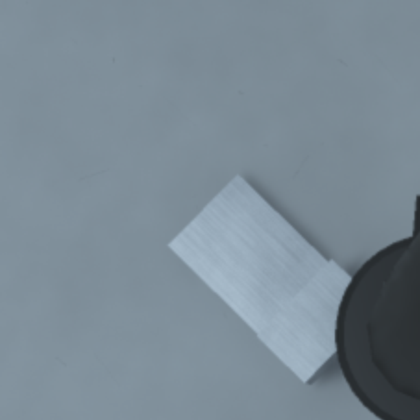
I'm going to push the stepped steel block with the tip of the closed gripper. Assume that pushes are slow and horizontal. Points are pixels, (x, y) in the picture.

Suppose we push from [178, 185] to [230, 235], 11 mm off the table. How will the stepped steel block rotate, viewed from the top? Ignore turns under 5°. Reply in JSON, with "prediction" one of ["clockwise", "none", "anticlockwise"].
{"prediction": "none"}
